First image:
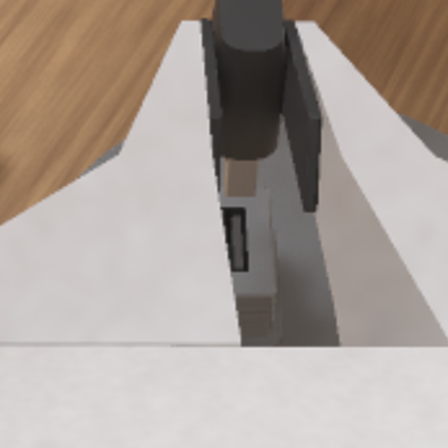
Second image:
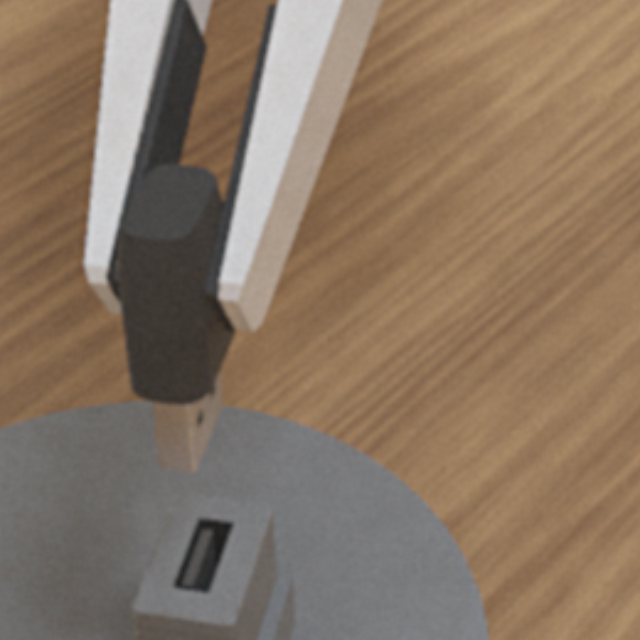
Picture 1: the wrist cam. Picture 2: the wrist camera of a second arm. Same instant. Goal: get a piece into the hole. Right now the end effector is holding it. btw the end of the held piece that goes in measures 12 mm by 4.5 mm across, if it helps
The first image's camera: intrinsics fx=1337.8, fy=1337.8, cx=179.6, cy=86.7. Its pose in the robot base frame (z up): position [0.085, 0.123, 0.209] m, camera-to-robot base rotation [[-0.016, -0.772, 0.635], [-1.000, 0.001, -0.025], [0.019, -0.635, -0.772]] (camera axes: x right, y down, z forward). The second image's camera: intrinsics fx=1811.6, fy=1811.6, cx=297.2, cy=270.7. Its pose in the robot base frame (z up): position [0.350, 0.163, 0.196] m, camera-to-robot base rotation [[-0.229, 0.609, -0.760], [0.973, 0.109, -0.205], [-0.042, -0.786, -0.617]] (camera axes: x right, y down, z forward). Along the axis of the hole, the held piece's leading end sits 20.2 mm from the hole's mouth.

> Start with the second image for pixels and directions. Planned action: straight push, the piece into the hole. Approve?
Yes. It's lined up and straight, so slide it straight in.
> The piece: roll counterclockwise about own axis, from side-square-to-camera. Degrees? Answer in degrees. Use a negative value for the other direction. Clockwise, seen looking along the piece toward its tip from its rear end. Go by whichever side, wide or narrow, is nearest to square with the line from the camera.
-20
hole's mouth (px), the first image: (232, 239)
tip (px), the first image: (239, 164)
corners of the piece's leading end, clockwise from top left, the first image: (222, 132), (252, 132), (255, 198), (224, 198)
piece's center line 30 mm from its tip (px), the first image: (249, 31)
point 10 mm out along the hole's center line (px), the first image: (235, 203)
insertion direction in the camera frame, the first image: [-0.02, 0.64, 0.77]
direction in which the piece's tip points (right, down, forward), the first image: [-0.01, 0.63, 0.78]
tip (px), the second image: (191, 437)
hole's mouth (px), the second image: (203, 554)
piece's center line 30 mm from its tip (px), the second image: (172, 233)
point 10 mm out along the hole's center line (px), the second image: (197, 498)
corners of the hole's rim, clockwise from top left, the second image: (198, 517), (234, 522), (209, 593), (171, 588)
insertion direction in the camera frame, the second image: [0.04, 0.79, 0.62]
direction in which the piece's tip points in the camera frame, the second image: [0.03, 0.79, 0.61]
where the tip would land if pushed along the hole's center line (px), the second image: (203, 554)
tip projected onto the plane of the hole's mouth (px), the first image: (232, 239)
